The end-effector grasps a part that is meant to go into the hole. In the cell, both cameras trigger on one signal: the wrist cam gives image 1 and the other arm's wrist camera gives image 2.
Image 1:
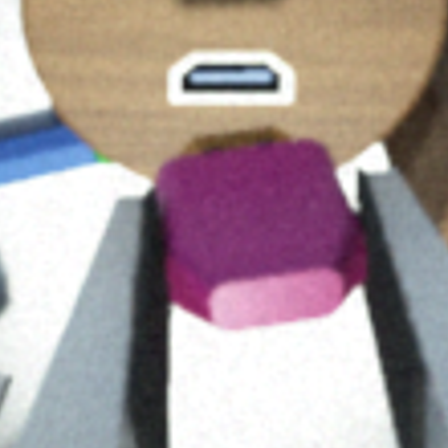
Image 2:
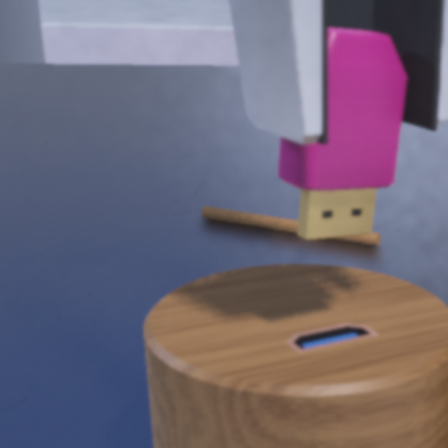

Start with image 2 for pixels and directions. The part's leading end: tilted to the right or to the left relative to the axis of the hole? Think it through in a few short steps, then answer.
Leading end at [332, 233]
30 mm back along its center line: [349, 52]
If it were straight, that would be at [334, 52]
The difference has a component of 14.7 px to the right
At about 6.29 px/mm, that's 14.7 / 6.29 = 2.3 mm
Its back end leans asin(2.3 / 30) = 4° that way, so its leading end points to the left
Answer: left
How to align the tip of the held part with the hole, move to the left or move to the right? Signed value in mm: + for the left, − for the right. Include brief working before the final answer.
Leading end at [332, 233], hole at [330, 336]
Gap along the axis ≈ 19.7 mm
Pushed straight in, it lands at [330, 336]
Its miss has a component of 0.6 px to the right
Scale that way ≈ 5.47 px/mm
Offset = 0.6 / 5.47 = 0.1 mm
Answer: 0.1
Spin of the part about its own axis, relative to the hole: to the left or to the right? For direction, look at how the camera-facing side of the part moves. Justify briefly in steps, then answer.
Across its leading end, its midline runs from [298, 236] to [364, 231]
Matched to the hole, that would run from [296, 235] to [366, 232]
So it's rolled about 6° to the right
Answer: right
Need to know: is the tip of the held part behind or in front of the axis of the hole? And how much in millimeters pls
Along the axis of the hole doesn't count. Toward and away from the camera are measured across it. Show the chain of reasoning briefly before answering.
Image 2: leading end at [332, 233], hole at [330, 336]
Image 1: leading end at [235, 146], hole at [231, 79]
Let g be the gap along the axis, d the offset away from image 2's camera, and s the offset to the right in image 2
s ≈ 0.1 mm
In image 2 it looks 17.8 mm out along the axis: 0.91 g + 0.42 d = 17.8
In image 1 it looks 8.4 mm out along the axis: 0.41 g - 0.76 d + 0.51 s = 8.4
Solving: g = 19.7 mm, d = -0.3 mm
Answer: in front, 0.3 mm
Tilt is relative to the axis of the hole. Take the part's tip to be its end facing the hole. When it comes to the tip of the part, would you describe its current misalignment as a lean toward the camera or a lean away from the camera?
Toward
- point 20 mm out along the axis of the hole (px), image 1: [235, 145]
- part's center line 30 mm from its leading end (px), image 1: [272, 284]
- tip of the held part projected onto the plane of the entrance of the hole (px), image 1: [230, 80]
